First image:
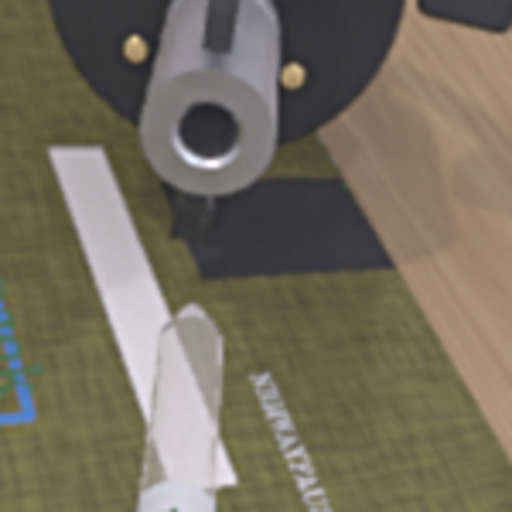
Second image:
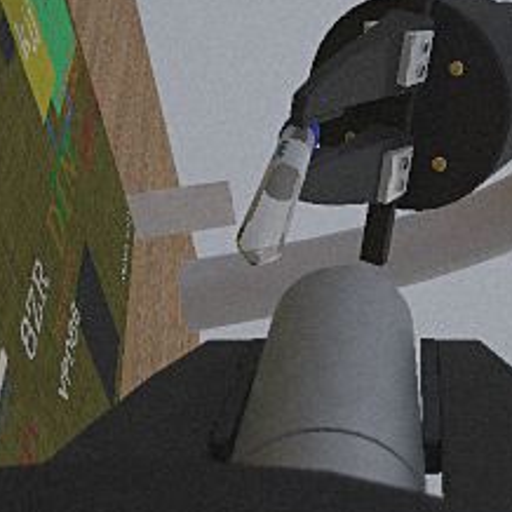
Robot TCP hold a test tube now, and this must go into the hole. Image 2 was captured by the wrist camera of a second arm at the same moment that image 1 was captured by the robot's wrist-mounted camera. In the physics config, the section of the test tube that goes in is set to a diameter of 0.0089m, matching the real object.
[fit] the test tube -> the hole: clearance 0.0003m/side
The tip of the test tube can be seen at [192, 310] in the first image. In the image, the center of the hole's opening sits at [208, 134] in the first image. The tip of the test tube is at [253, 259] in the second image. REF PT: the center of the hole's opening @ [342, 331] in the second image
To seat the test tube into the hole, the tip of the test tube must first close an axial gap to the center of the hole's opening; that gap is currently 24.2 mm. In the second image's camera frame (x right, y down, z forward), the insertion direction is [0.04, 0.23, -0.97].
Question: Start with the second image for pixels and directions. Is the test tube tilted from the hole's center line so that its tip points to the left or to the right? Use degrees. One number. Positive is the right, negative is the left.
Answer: +1

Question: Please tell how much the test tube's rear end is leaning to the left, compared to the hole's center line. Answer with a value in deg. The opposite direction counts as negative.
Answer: +1

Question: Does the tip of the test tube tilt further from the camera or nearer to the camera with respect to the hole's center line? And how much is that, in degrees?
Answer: further, 1°

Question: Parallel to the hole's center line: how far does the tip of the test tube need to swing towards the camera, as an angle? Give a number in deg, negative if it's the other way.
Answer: +1
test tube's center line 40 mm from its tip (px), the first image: [178, 497]
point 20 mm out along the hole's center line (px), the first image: [199, 194]
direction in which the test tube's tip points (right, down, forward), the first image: [-0.01, -0.60, 0.80]
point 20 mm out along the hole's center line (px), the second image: [348, 275]
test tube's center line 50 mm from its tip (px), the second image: [286, 171]
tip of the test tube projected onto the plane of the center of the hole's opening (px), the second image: [227, 324]
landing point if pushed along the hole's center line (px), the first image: [203, 229]
